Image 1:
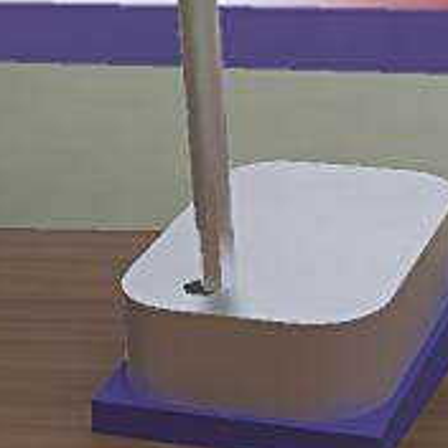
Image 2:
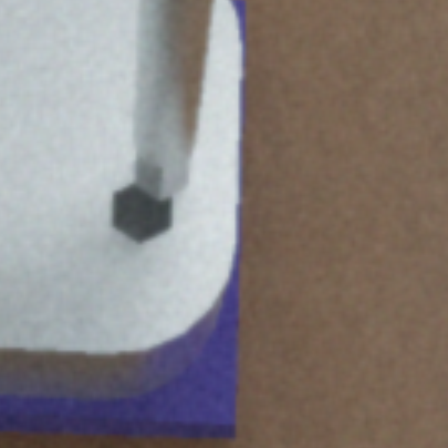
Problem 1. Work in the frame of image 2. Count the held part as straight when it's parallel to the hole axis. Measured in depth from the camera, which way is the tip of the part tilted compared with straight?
Away from the camera
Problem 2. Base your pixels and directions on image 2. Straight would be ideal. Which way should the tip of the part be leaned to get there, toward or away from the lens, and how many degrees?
Toward the lens, 2°
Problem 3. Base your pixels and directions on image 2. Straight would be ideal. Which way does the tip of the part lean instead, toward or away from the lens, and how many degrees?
Away from the lens, 2°
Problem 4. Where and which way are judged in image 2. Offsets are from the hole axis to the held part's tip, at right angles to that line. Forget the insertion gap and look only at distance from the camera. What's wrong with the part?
Too far from the camera.
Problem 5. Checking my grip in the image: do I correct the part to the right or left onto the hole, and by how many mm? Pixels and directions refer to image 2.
Left, 1.4 mm
